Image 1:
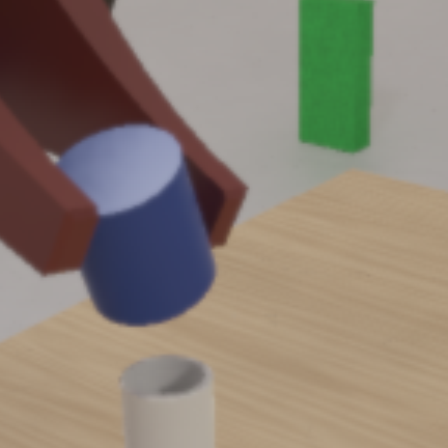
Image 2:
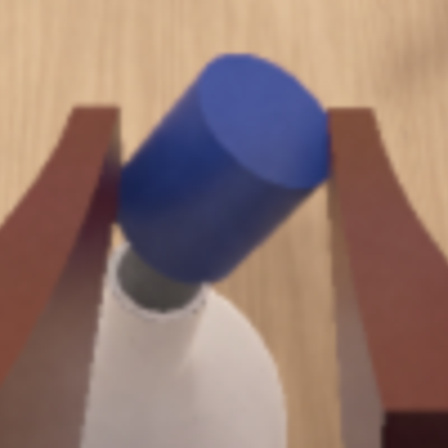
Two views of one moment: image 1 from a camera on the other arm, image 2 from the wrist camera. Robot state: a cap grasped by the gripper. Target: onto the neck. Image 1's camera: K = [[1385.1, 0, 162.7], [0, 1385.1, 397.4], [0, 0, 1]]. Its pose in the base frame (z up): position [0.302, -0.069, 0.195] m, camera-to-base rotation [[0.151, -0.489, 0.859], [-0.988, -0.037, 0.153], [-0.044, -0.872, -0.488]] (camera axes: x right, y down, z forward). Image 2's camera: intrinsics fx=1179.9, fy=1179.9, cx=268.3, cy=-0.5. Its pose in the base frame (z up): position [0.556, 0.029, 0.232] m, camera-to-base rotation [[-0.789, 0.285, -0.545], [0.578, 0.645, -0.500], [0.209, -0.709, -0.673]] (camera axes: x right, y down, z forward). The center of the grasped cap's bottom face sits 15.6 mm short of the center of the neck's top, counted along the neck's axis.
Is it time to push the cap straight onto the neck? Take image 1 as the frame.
Not yet. Swing the cap's top 13 degrees right and 16 degrees away from the camera, pivoting on its leading end. Shift the cap 0.13 cm right and 0.11 cm toward the camera. Then slide it straight on.
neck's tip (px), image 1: [166, 375]
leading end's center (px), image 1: [153, 282]
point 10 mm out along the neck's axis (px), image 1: [163, 318]
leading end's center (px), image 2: [178, 218]
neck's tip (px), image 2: [160, 274]
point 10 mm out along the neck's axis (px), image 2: [171, 232]
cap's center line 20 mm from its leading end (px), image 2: [261, 127]
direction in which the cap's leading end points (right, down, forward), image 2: [-0.54, 0.64, 0.54]
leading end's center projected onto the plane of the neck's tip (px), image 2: [160, 284]
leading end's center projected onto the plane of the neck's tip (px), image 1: [158, 372]
